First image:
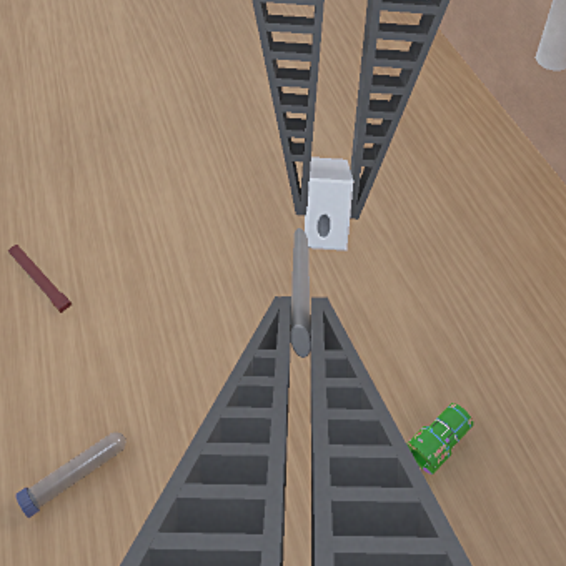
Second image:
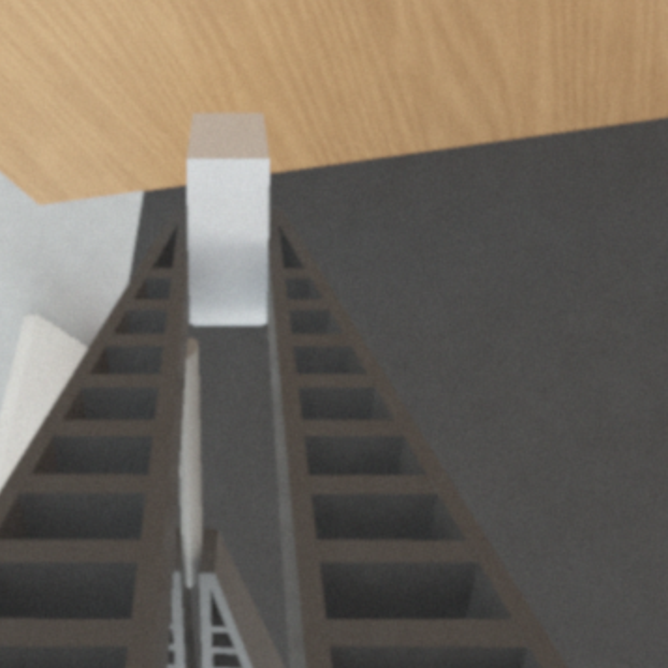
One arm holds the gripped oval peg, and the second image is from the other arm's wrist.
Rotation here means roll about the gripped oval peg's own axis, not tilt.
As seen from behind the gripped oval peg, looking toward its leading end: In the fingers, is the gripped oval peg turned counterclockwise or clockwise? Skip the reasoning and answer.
counterclockwise

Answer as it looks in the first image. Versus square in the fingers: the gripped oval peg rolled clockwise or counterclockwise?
counterclockwise
